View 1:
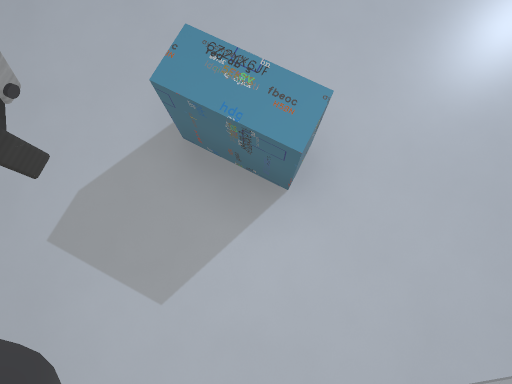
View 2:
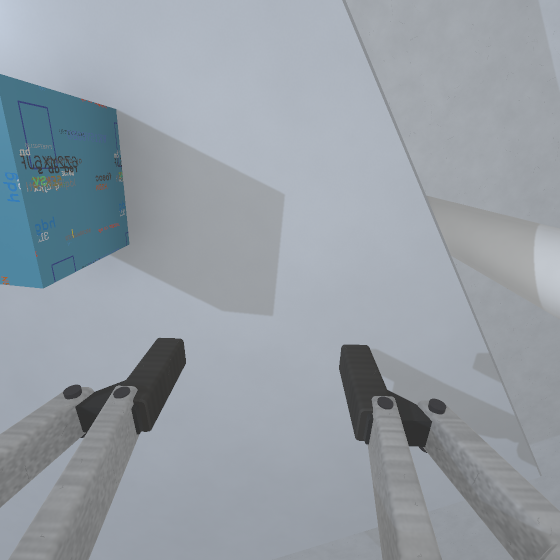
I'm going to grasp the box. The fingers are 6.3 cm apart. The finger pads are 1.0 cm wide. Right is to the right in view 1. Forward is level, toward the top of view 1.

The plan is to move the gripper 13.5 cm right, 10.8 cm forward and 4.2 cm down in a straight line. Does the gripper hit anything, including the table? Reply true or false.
true
